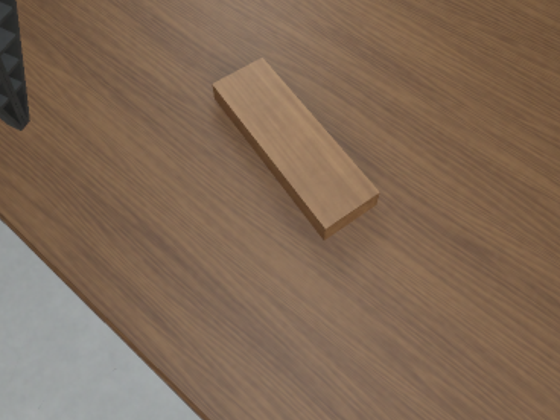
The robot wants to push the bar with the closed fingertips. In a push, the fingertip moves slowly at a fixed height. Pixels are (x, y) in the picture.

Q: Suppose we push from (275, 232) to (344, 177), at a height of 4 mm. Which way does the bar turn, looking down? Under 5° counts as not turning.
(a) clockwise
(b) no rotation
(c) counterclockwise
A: c
